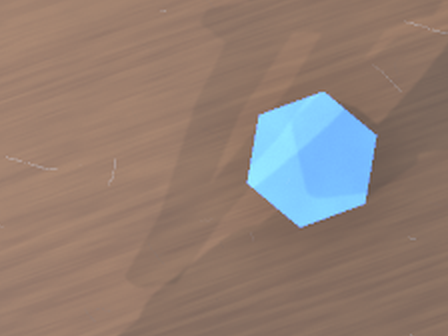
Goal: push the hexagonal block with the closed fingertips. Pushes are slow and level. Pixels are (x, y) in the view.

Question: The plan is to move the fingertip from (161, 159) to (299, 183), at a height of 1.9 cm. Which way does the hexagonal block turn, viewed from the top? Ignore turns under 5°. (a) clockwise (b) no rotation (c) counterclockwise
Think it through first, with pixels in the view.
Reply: In the view, it goes mostly right.
The center of mass is at (311, 159).
The push's line passes below the center of mass.
Pushing right, below the center of mass, turns it counterclockwise.
Answer: c
